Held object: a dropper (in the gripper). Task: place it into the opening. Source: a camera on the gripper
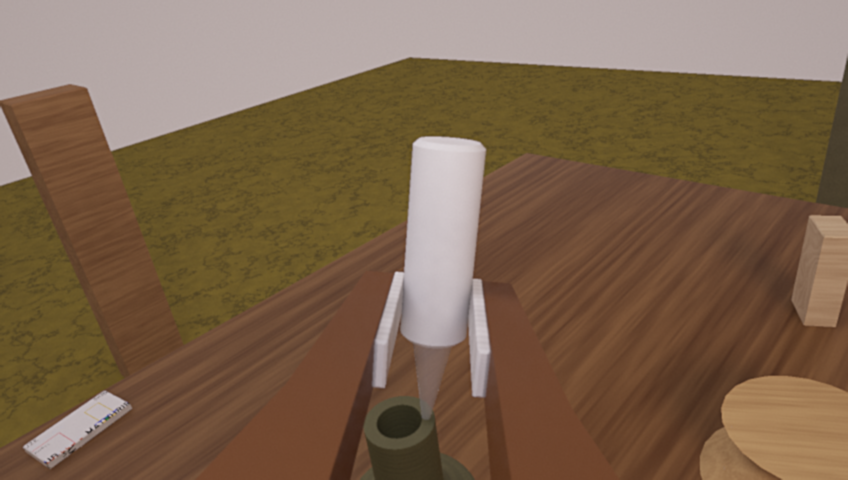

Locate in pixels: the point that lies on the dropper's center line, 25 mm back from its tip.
(435, 308)
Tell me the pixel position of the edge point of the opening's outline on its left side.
(376, 425)
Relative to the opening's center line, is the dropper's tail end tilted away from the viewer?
Yes
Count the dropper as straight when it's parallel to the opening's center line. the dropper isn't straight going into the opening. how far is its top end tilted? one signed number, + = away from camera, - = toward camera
+10°
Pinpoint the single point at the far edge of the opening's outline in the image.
(397, 405)
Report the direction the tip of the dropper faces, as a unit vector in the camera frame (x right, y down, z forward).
[-0.07, 0.96, 0.28]
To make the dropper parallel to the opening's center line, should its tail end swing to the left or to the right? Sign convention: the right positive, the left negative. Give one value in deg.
-12
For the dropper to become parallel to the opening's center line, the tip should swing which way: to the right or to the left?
Right
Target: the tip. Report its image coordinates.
(426, 417)
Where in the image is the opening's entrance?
(399, 421)
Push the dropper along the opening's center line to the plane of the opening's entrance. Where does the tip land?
(426, 418)
